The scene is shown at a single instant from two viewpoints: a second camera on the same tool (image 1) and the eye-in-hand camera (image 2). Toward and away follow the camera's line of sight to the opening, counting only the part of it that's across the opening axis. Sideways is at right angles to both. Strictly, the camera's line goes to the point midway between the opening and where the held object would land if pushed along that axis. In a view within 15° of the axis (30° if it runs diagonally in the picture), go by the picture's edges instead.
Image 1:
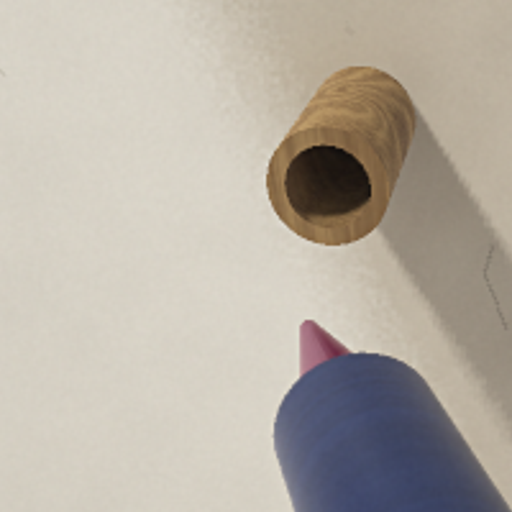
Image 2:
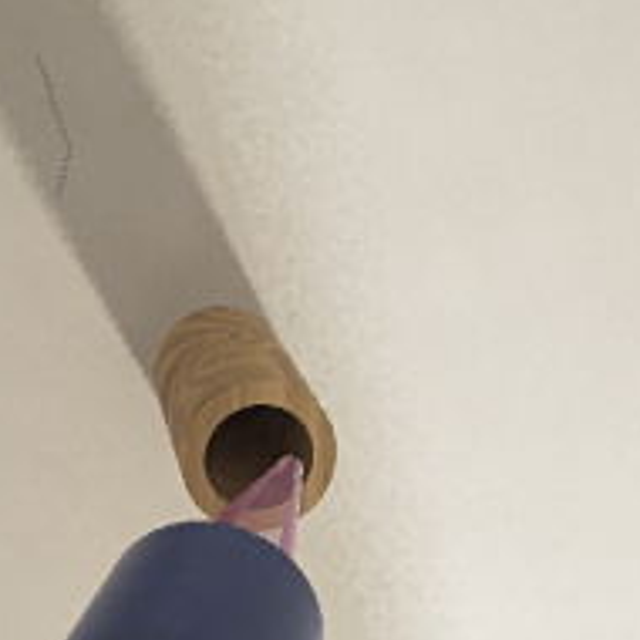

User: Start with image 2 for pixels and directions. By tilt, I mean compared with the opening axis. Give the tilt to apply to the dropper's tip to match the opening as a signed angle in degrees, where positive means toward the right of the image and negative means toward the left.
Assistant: -20°
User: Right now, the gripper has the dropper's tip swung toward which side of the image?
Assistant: Right
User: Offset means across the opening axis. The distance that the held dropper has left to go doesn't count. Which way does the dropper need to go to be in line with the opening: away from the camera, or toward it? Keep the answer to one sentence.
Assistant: It needs to go away from the camera.
